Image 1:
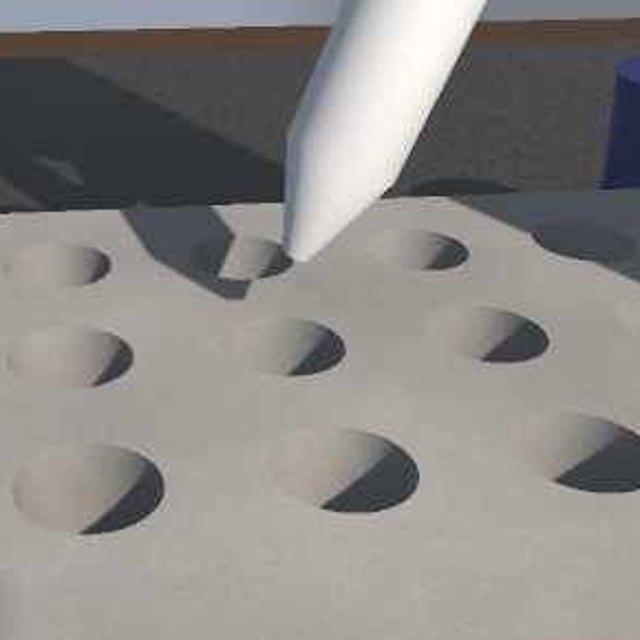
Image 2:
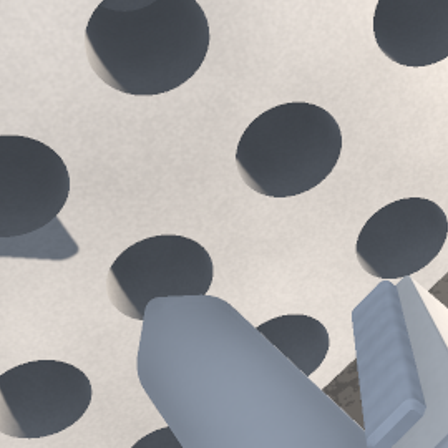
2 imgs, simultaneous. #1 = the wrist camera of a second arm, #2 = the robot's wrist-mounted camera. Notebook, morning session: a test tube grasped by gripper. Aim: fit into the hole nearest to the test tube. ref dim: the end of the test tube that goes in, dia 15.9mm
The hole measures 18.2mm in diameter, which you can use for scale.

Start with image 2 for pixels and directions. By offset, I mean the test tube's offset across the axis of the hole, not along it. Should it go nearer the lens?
No
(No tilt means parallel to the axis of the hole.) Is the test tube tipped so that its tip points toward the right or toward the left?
Its tip points toward the left.
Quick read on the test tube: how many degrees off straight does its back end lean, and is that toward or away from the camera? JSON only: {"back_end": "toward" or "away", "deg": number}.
{"back_end": "toward", "deg": 15}
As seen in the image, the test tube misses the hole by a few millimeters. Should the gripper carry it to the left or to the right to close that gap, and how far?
To the right, 1.5 mm
